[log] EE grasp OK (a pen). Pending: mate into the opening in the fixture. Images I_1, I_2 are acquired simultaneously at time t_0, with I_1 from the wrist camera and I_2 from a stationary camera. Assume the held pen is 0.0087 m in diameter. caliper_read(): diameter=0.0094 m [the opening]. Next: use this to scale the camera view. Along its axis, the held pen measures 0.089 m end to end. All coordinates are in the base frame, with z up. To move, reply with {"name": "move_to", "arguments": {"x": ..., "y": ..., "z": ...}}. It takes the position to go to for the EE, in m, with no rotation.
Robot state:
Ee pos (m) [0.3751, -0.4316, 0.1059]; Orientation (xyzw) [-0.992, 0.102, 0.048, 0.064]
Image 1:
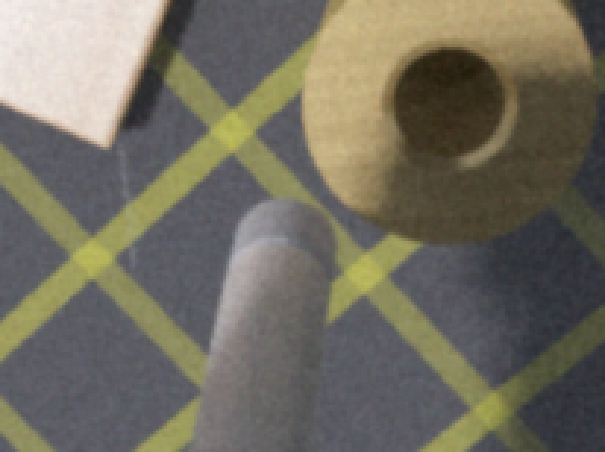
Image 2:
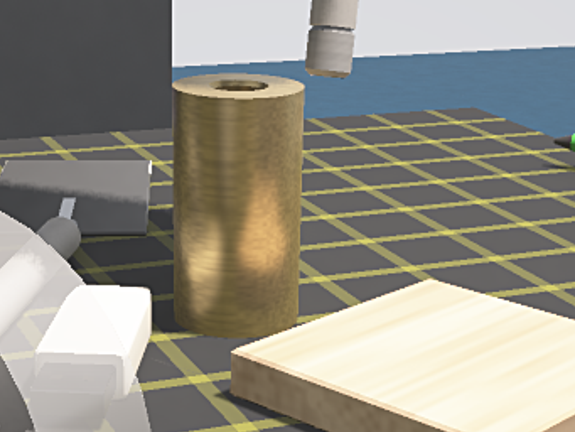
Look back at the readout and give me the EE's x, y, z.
[0.3751, -0.4316, 0.1059]
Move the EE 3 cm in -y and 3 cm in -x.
{"name": "move_to", "arguments": {"x": 0.3451, "y": -0.4616, "z": 0.1059}}
